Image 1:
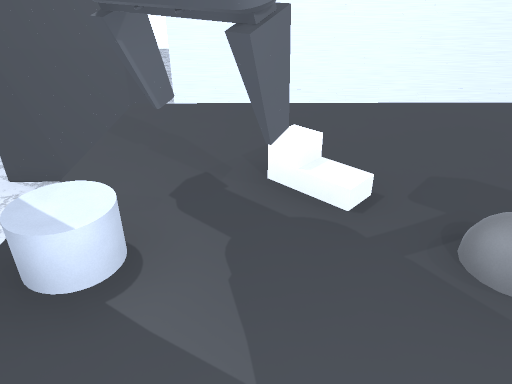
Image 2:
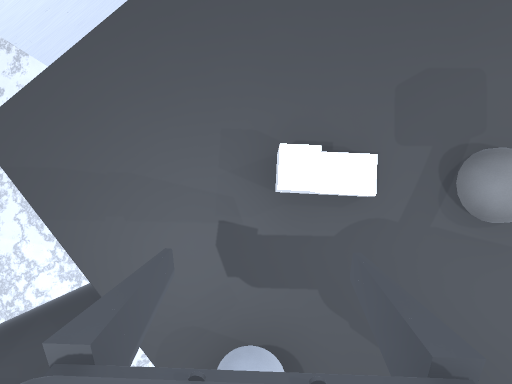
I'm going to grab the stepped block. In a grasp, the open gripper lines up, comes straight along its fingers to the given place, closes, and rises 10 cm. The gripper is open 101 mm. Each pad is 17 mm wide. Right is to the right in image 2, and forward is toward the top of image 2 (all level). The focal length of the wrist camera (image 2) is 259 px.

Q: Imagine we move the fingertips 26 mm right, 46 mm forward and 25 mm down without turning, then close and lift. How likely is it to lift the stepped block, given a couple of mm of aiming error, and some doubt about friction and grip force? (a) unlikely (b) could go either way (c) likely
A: c

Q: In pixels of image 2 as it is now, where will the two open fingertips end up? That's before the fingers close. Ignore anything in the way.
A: (226, 184) and (377, 186)

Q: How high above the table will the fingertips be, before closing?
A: 32 mm
